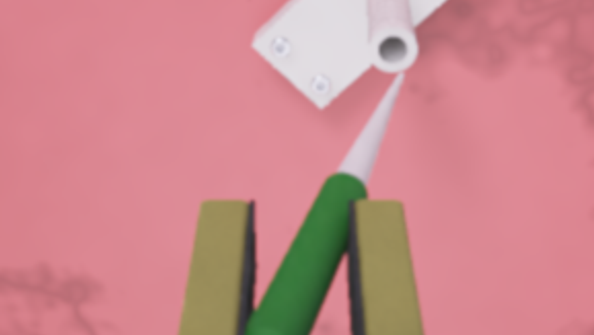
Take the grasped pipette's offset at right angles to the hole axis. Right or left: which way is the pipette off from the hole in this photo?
It's off to the right.
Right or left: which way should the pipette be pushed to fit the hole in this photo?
It should be pushed to the left.
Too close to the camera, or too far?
Too far.
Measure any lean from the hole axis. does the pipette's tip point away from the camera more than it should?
yes
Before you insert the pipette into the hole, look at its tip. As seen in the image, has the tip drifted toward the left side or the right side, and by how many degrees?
The right side, 13.3 degrees
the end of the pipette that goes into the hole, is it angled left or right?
right
